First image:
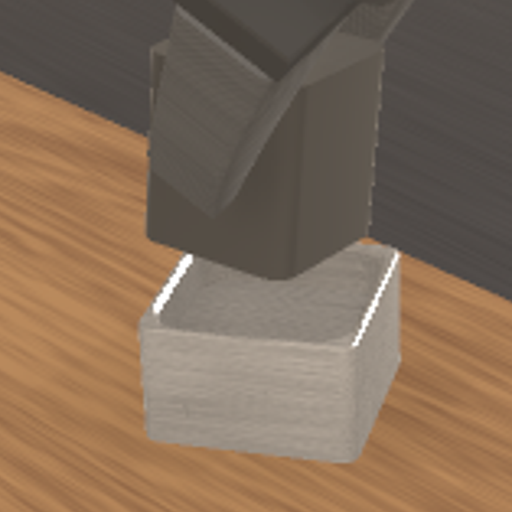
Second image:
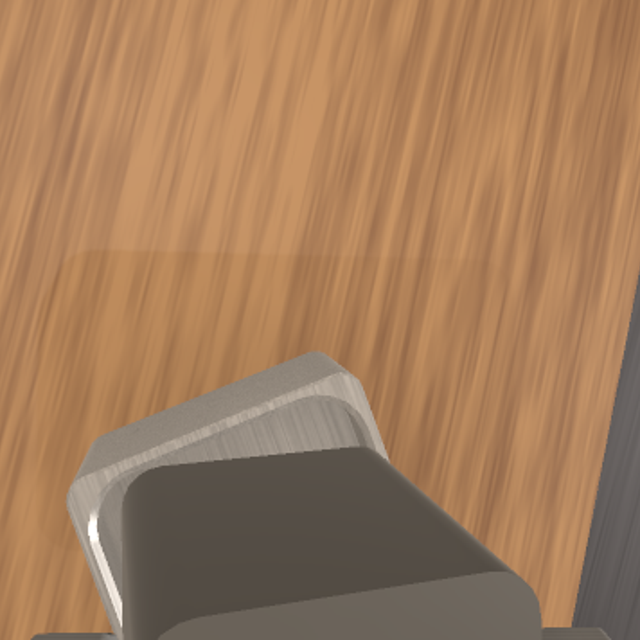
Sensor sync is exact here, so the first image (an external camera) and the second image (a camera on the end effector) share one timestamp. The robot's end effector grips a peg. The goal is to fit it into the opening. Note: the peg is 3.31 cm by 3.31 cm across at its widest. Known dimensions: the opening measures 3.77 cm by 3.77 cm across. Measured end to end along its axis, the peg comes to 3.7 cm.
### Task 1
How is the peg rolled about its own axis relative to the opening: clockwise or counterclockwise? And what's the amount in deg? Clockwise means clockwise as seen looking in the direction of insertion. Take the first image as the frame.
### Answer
clockwise, 19°

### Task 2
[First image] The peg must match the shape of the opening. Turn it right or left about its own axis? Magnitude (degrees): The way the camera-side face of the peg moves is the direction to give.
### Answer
right, 19°

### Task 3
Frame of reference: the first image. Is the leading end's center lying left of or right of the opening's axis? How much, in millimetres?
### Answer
left, 2.2 mm

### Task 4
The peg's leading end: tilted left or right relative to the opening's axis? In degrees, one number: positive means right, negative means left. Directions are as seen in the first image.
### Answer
-6

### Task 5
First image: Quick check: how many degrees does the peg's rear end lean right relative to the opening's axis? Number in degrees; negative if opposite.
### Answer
6

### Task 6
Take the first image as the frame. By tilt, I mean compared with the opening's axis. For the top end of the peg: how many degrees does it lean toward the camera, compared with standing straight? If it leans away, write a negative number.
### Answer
-3°

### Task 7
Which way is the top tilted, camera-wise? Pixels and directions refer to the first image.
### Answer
Away from the camera.

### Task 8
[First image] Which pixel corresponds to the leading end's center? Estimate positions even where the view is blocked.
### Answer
(257,233)

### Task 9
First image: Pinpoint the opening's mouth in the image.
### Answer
(271,286)

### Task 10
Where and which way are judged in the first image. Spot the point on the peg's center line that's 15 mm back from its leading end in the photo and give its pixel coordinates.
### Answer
(261,159)

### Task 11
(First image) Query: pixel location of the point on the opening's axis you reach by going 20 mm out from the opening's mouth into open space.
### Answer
(267,192)

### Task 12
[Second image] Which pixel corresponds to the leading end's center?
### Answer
(263,591)

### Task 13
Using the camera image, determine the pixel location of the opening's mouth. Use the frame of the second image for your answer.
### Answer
(265,568)

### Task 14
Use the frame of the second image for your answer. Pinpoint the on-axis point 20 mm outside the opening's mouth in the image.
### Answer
(282,637)

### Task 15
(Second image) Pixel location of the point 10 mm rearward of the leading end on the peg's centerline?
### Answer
(281,632)

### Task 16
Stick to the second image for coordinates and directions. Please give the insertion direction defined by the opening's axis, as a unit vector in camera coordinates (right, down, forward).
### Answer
[-0.20, 0.05, 0.98]

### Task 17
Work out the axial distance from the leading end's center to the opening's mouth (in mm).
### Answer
11.6 mm

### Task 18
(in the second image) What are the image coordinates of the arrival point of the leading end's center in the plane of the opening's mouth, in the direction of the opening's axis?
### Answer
(255,556)

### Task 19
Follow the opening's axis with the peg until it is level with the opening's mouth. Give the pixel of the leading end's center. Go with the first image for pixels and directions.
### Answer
(259,286)
